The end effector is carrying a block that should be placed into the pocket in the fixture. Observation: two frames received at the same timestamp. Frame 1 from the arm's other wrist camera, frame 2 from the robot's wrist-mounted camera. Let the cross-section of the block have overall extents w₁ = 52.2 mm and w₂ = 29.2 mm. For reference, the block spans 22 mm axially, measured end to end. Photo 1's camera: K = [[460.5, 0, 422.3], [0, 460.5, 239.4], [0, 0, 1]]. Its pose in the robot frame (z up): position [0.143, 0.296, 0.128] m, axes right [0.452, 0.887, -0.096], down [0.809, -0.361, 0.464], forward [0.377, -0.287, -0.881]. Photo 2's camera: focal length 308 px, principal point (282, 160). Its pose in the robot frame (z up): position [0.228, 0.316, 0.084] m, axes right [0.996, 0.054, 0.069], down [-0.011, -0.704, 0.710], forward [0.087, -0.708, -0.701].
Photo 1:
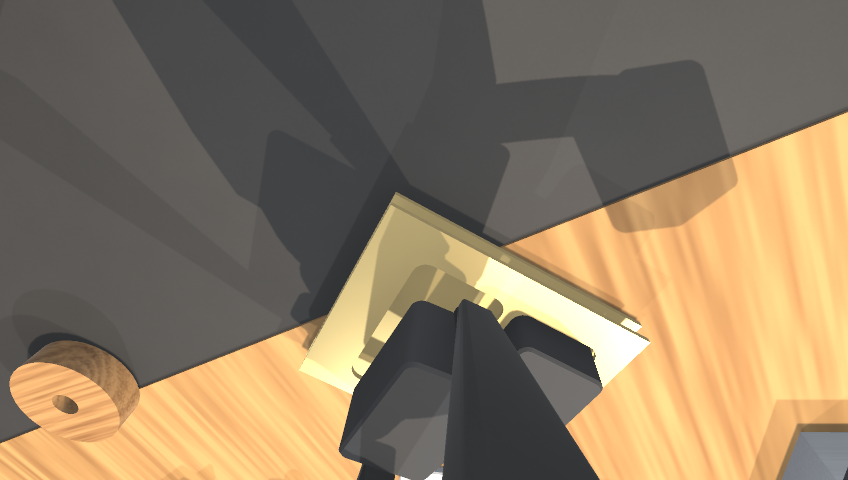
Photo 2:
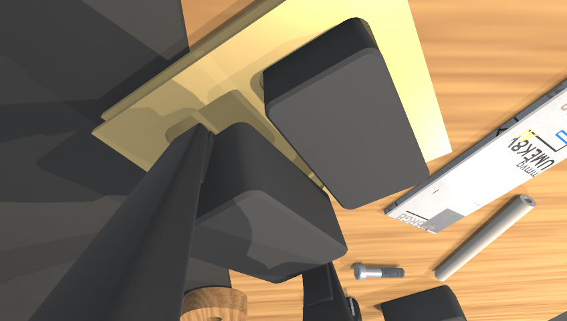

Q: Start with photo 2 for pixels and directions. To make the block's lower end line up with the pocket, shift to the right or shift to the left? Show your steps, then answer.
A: Leading end at (256, 185), pocket at (253, 164)
Gap along the axis ≈ 9.8 mm
Pushed straight in, it lands at (256, 162)
Its miss has a component of 3.5 px to the right
Scale that way ≈ 2.95 px/mm
Offset = 3.5 / 2.95 = 1.2 mm
Final answer: left
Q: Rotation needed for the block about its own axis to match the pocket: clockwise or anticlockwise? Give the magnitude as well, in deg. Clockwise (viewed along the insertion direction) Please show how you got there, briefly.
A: Across its leading end, its midline runs from (223, 203) to (292, 164)
Matched to the pocket, that would run from (223, 203) to (293, 165)
So it's rolled about 2° anticlockwise
Final answer: clockwise, 2 degrees
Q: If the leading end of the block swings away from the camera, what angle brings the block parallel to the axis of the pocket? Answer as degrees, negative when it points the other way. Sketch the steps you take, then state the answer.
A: If it were straight, the block would be seen about 50° from end-on
It's seen about 54° from end-on
Its tail end leans 54 - 50 = 4° further from the camera, so its leading end points nearer to the camera
Final answer: 4
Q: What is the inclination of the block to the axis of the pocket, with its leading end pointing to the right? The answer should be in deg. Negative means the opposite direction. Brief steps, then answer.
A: Leading end at (256, 185)
20 mm back along its center line: (267, 242)
If it were straight, that would be at (257, 241)
The difference has a component of 10.2 px to the right
At about 3.65 px/mm, that's 10.2 / 3.65 = 2.8 mm
Its tail end leans asin(2.8 / 20) = 8° that way, so its leading end points to the left
Final answer: -8
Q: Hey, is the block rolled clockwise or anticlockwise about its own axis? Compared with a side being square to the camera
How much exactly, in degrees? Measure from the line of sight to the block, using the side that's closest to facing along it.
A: anticlockwise, 30 degrees
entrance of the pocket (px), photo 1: (423, 341)
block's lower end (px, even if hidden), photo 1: (423, 364)
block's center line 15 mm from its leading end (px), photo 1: (418, 407)
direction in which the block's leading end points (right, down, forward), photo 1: [0.10, -0.60, 0.80]
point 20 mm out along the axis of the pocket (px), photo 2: (253, 212)
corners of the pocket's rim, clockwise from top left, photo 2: (158, 134), (241, 83), (328, 187), (260, 216)
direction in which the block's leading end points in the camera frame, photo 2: [-0.20, -0.75, 0.63]
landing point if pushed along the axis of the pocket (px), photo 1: (426, 344)
